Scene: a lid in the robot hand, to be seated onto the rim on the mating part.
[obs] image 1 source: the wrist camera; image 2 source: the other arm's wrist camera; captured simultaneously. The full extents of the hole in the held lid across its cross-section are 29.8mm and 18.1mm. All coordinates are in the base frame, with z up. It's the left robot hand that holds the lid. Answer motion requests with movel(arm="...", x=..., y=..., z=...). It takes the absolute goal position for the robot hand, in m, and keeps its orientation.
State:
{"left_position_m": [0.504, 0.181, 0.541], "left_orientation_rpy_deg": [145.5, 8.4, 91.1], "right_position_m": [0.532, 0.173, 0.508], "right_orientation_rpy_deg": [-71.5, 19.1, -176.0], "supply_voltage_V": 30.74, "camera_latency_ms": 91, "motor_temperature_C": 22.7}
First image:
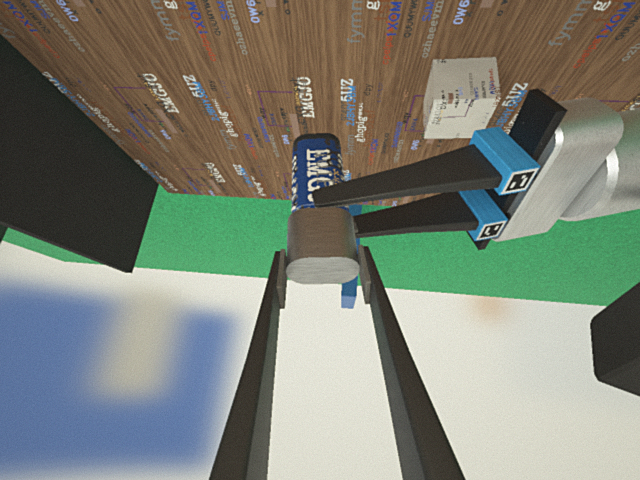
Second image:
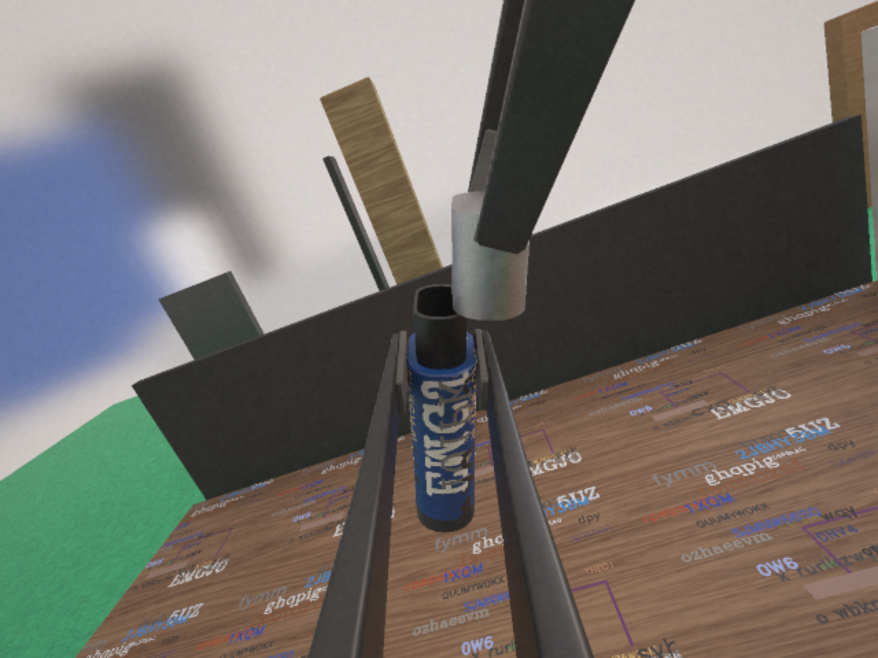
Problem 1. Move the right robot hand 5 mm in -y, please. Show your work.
Now at [0.532, 0.173, 0.508]
Move by [0.000, -0.005, 0.000]
x: 0.532 + 0.000 = 0.532
y: 0.173 - 0.005 = 0.168
z: 0.508 + 0.000 = 0.508
Answer: movel(arm="right", x=0.532, y=0.168, z=0.508)
